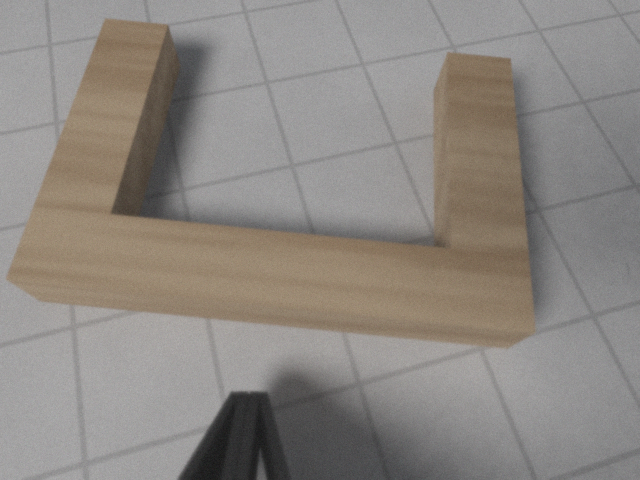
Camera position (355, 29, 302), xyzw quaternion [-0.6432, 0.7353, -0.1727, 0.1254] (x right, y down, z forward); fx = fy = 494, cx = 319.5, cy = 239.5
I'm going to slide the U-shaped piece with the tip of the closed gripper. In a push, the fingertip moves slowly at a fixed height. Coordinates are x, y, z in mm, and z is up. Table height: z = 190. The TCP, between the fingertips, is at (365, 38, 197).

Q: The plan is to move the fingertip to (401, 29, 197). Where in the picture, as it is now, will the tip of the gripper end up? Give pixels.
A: (274, 245)

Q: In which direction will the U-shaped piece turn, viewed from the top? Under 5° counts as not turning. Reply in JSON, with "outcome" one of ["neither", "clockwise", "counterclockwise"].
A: {"outcome": "neither"}

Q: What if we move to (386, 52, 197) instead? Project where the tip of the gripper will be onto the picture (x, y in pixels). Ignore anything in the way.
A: (177, 323)
